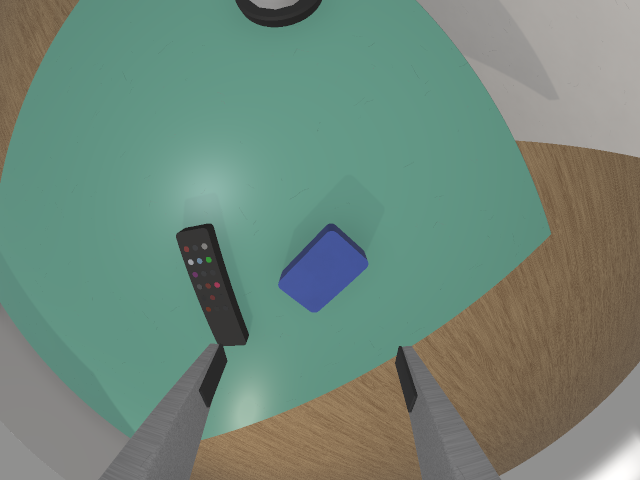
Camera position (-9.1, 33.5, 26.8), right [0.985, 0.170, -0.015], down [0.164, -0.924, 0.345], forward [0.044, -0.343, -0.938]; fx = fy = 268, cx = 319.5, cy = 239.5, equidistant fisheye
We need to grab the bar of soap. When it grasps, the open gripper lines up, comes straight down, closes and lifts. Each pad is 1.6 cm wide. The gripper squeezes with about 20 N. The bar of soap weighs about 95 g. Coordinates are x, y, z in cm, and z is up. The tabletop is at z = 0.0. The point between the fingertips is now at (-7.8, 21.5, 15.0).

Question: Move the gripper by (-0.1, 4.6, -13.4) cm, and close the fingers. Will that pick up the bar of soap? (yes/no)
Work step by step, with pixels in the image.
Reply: Open fingertips: (268, 222) and (376, 222)
Their height above the table: 1.5 cm
Way in: clear.
The fingers overlap it by 1.0 cm from their tips.
They only catch its edge, so the first finger pushes it aside.
Answer: no
